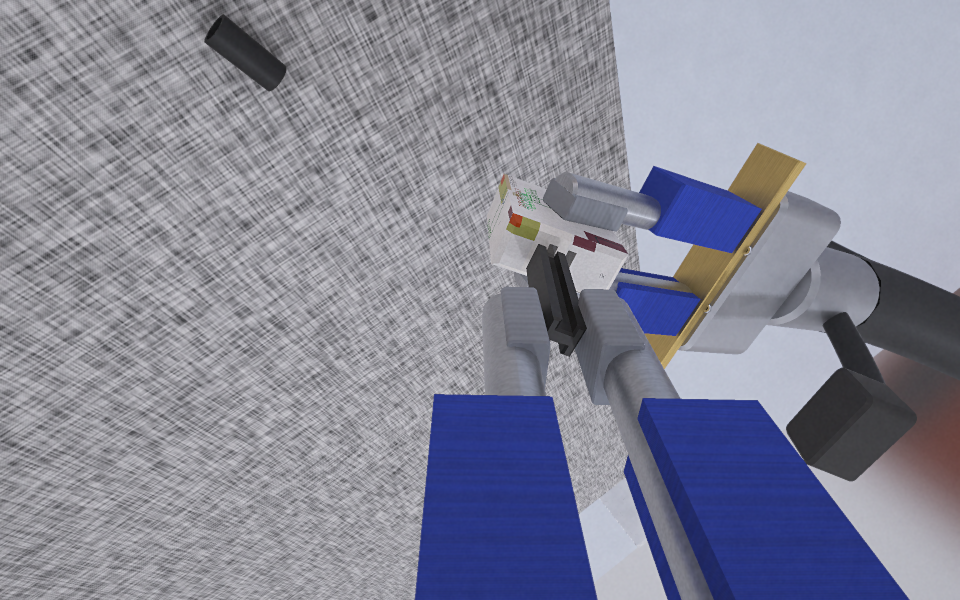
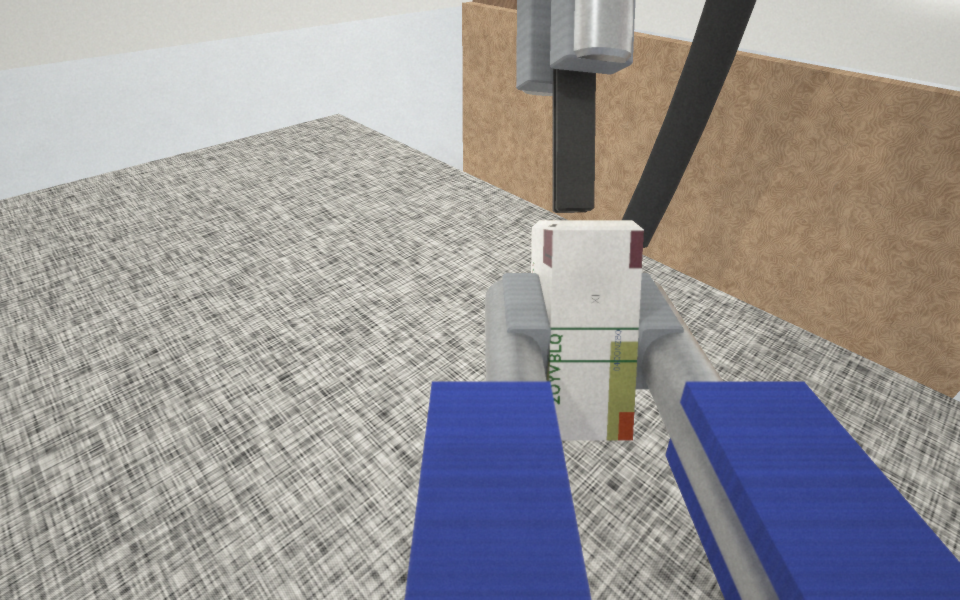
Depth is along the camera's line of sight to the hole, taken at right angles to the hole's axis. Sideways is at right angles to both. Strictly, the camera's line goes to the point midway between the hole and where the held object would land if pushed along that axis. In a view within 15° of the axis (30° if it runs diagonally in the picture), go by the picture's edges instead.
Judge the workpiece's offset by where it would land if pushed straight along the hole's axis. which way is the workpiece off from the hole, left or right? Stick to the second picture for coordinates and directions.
left
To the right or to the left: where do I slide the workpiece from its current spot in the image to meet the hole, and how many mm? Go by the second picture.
To the right, 1.2 mm
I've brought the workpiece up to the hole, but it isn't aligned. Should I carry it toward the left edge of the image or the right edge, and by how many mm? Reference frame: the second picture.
The right edge, 1.2 mm
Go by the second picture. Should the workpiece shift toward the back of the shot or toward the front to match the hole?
Toward the front
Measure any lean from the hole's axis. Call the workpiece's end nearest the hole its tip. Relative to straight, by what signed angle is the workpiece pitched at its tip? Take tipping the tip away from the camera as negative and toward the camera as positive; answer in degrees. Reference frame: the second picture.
+2°
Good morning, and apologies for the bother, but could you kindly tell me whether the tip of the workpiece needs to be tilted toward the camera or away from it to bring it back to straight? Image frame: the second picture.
Away
